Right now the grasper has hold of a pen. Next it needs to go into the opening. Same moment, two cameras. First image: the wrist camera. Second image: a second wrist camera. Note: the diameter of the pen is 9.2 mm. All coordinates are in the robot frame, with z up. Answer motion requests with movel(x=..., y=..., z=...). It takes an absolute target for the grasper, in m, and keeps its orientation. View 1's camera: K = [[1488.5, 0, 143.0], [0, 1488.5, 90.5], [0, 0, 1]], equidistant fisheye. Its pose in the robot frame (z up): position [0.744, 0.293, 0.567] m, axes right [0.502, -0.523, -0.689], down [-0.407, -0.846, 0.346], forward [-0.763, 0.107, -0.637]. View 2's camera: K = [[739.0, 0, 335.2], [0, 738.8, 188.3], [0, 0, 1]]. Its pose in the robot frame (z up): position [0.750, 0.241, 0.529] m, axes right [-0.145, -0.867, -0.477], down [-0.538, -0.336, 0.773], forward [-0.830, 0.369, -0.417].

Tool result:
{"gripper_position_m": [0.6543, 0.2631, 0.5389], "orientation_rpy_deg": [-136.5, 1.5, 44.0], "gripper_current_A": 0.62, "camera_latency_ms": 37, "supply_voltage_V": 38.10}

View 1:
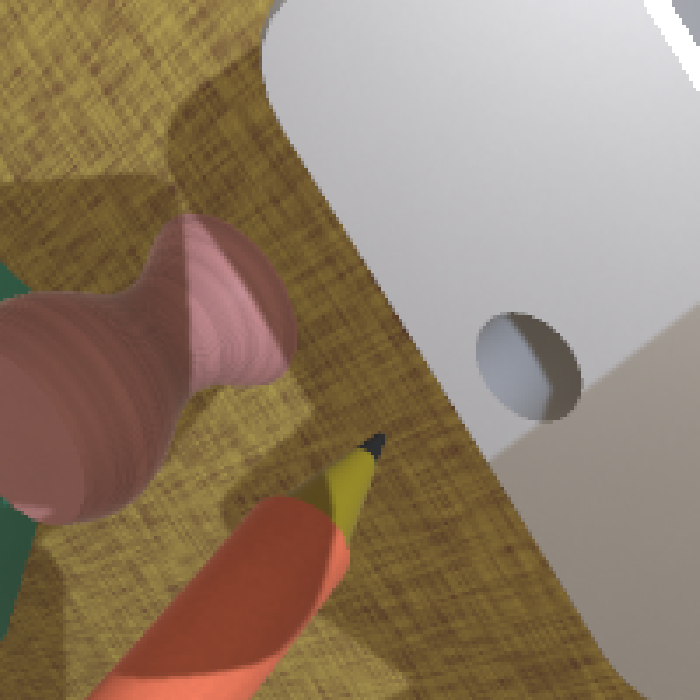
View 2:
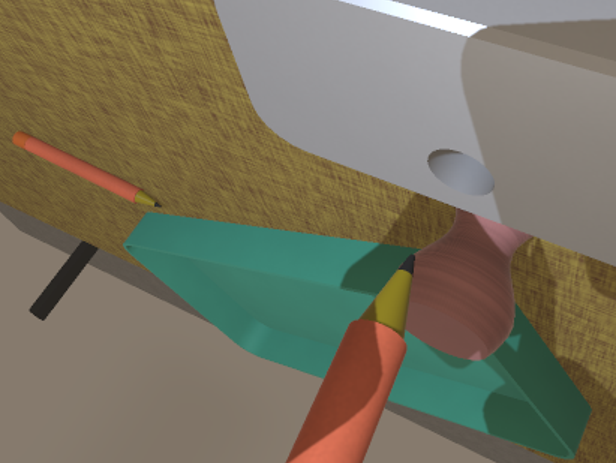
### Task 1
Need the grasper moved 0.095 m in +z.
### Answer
movel(x=0.6543, y=0.2631, z=0.6339)
